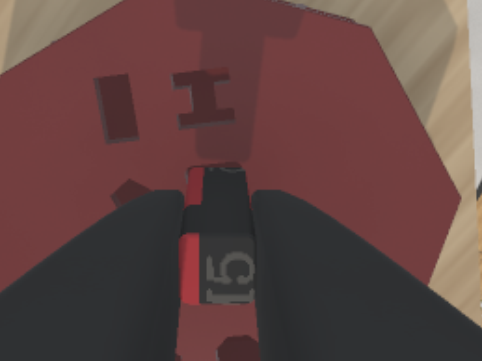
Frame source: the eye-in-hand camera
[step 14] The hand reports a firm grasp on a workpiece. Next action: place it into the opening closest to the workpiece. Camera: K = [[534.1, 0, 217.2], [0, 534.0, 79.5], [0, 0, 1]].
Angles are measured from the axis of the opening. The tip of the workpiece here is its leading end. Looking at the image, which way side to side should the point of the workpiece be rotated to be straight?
Right
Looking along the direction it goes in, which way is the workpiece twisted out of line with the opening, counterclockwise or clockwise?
It's twisted 8° clockwise out of line.
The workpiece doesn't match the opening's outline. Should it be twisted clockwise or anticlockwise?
anticlockwise
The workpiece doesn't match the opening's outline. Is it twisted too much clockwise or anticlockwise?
clockwise
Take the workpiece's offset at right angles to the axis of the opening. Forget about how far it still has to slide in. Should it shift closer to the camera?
No
